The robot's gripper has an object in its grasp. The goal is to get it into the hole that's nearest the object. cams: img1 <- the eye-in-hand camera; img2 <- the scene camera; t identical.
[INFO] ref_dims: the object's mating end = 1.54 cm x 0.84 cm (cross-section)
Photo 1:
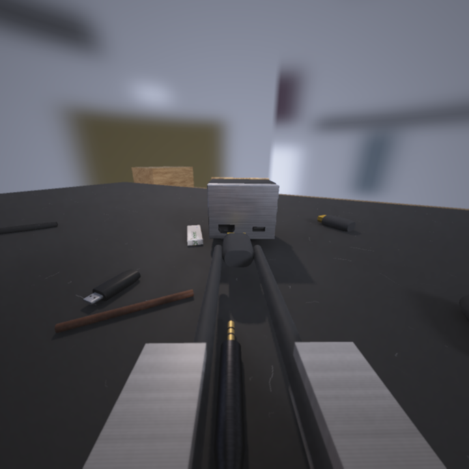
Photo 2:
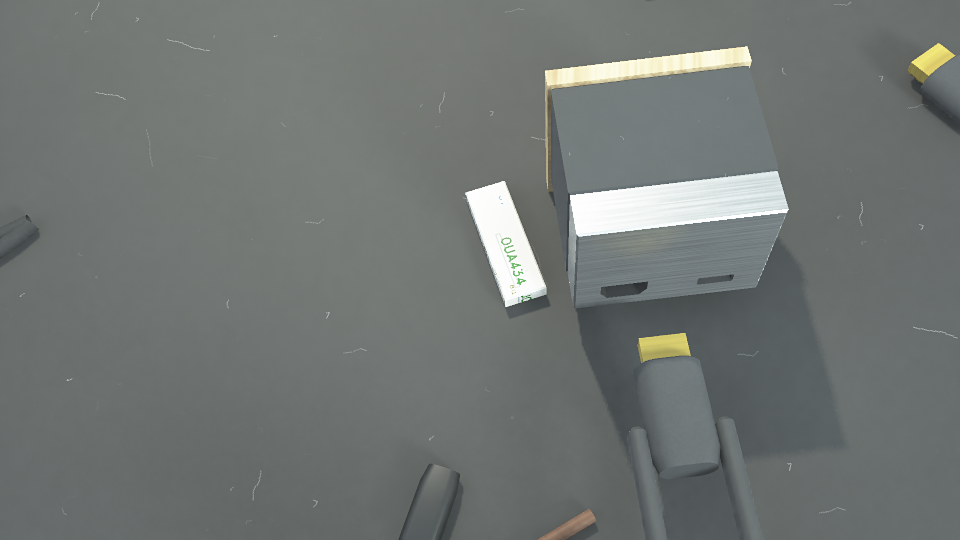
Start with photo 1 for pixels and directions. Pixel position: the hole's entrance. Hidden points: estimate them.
(226, 229)

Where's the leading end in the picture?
(236, 237)

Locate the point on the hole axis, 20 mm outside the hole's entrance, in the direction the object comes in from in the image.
(226, 236)

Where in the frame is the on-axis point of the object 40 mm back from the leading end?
(238, 255)

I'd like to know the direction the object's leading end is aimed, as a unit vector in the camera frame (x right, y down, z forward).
[-0.02, -0.30, 0.95]

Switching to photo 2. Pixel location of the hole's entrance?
(623, 290)

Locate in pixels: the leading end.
(660, 341)

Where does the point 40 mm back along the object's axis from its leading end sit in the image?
(685, 455)

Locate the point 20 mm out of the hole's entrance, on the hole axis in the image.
(634, 343)

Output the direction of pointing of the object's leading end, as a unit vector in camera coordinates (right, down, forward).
[-0.09, -0.84, 0.53]

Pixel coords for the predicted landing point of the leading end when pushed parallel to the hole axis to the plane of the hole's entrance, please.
(649, 287)

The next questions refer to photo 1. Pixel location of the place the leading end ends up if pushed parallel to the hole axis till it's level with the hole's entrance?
(235, 229)

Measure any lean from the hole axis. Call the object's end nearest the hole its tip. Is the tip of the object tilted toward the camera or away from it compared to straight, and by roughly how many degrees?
Away from the camera, 3.7°

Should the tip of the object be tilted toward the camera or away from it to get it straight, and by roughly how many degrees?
Toward the camera, 3.7°

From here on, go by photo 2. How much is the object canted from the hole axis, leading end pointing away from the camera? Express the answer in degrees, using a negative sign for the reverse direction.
3.6

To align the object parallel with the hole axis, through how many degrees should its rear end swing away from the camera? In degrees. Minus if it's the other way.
3.6
